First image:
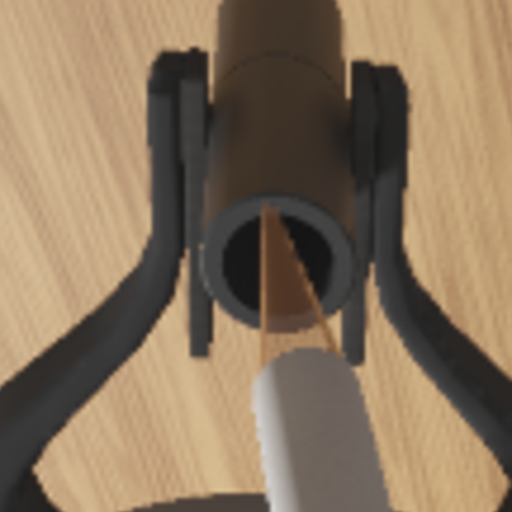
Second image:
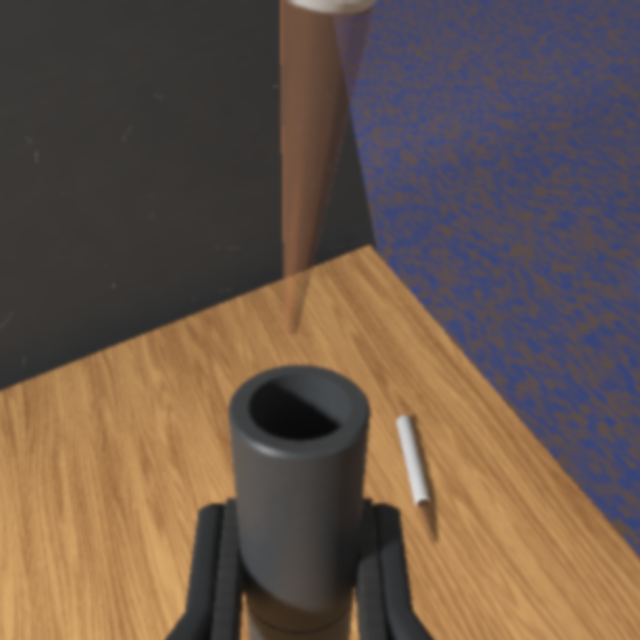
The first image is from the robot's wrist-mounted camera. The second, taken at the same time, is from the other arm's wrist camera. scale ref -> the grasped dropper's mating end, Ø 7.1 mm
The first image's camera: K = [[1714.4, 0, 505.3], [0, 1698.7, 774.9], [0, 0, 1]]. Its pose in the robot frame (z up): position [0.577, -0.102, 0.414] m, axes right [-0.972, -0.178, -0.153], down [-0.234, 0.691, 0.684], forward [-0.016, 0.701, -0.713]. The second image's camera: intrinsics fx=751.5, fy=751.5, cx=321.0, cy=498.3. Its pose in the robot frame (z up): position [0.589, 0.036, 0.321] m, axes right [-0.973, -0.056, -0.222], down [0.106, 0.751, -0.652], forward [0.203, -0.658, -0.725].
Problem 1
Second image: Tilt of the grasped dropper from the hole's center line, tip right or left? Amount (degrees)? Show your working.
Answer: Tip at (290, 330)
20 mm back along its center line: (312, 130)
If it were straight, that would be at (288, 130)
The difference has a component of 24.0 px right
At about 11.88 px/mm, that's 24.0 / 11.88 = 2.0 mm
Its rear end leans asin(2.0 / 20) = 6° that way, so its tip points left
Answer: 6° left
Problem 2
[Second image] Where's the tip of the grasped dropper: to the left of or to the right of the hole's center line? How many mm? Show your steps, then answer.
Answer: Tip at (290, 330), hole at (299, 406)
Gap along the axis ≈ 4.0 mm
Pushed straight in, it lands at (291, 361)
Its miss has a component of 8.1 px left
Scale that way ≈ 9.6 px/mm
Offset = 8.1 / 9.6 = 0.8 mm
Answer: 0.8 mm left
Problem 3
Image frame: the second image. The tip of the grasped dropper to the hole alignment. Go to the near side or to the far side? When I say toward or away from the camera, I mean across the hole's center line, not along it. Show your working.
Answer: The second image: tip at (290, 330), hole at (299, 406)
The first image: tip at (269, 211), hole at (278, 266)
Let g be the gap along the axis, d the offset away from the second image's camera, and s the offset to the right in the second image
s ≈ -0.8 mm
In the second image it looks 7.8 mm out along the axis: 0.76 g + 0.65 d = 7.8
In the first image it looks -4.6 mm out along the axis: 0.47 g - 0.88 d = -4.6
Solving: g = 4.0 mm, d = 7.4 mm
Answer: Near side
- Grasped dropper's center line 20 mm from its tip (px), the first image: (293, 326)
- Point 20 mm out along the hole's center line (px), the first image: (278, 383)
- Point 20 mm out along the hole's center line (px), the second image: (299, 217)
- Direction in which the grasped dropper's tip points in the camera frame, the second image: [-0.12, 0.68, 0.72]
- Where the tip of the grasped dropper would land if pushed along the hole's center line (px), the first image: (269, 190)
